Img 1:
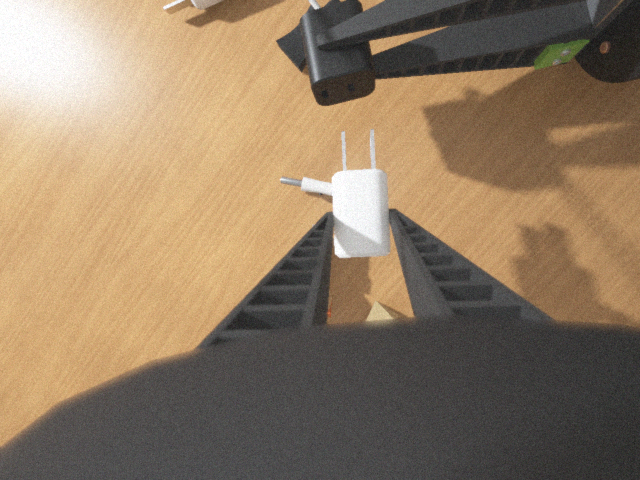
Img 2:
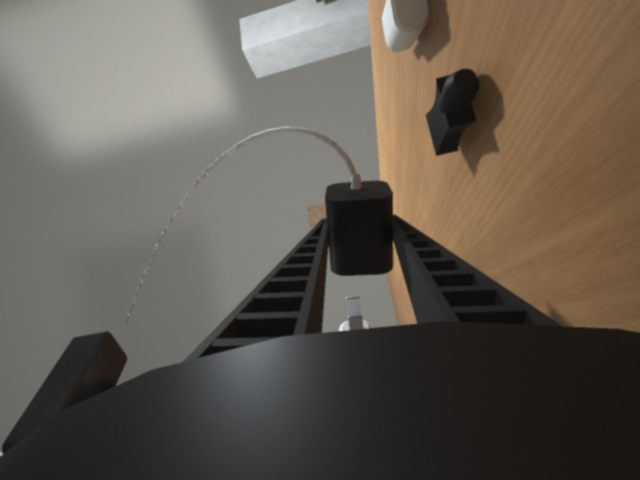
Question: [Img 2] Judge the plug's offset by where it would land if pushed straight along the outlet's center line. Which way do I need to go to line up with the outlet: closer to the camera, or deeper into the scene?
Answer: Deeper into the scene.
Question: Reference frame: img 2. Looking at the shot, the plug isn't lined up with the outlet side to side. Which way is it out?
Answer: Left
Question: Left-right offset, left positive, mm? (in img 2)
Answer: 3.7 mm
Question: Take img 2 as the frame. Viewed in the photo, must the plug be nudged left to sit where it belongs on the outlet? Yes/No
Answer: No
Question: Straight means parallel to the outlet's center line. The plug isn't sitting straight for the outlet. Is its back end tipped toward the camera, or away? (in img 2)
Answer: Away
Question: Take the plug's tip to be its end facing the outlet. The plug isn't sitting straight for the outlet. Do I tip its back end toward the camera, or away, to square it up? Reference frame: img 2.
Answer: Toward
